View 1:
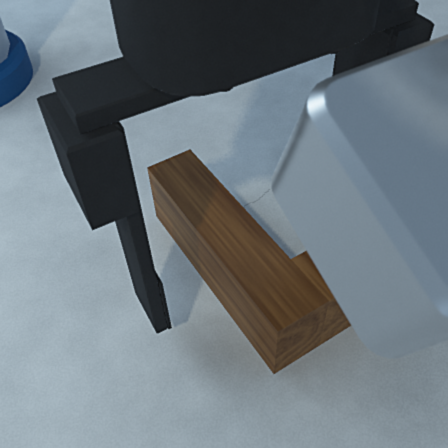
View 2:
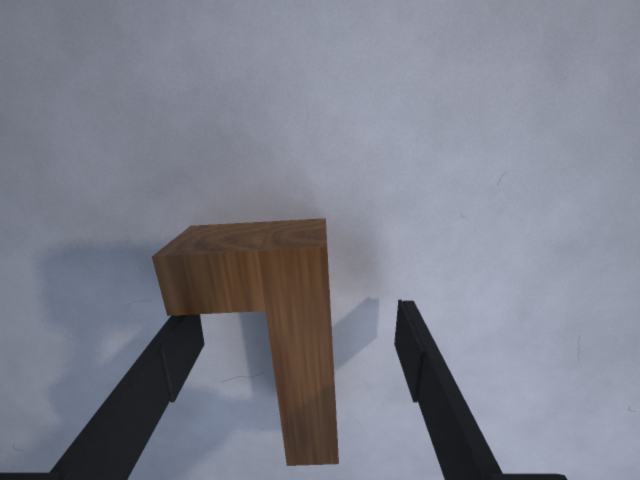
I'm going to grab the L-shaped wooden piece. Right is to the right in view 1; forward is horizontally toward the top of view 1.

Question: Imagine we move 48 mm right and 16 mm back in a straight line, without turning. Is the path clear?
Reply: No.
